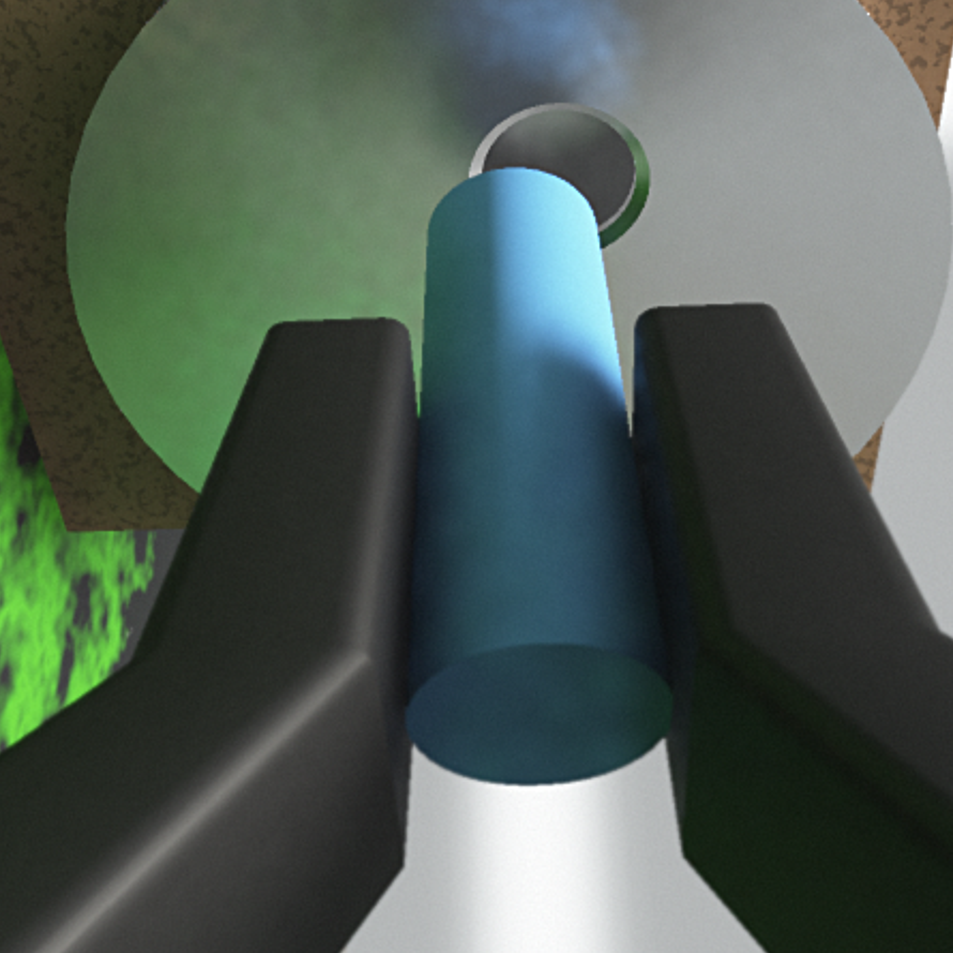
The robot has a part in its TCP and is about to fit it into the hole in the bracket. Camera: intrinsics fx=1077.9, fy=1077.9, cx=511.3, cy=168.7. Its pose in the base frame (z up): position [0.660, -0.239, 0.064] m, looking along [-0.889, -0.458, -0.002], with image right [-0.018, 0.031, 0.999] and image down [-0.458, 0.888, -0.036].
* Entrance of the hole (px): [559, 184]
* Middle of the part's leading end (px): [512, 237]
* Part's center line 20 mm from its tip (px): [522, 411]
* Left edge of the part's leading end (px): [427, 244]
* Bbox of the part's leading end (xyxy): [427, 168, 595, 301]
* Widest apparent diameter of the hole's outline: 156 px
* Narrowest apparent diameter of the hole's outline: 133 px
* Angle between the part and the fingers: 6°
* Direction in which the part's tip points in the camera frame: [-0.04, -0.57, 0.82]
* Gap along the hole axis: 1.21 cm
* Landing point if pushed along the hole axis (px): [510, 168]
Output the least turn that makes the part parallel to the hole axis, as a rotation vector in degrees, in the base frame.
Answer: [-1, 1, -5]
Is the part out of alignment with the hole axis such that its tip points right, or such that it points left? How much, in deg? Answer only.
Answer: Left, 1°
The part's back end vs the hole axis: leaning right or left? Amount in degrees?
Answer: Right, 1°
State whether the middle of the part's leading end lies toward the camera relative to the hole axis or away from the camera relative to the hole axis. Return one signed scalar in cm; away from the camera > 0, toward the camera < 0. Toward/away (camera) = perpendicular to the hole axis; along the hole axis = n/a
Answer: -0.22
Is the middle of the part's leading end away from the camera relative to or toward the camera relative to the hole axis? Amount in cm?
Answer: Toward, 0.22 cm
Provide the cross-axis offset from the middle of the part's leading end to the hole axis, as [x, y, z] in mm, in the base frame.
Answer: [-1.7, 1.1, 4.7]
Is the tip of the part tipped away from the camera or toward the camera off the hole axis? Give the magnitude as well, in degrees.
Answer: Toward, 5°
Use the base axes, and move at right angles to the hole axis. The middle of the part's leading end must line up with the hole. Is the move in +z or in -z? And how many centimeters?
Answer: +z, 0.47 cm
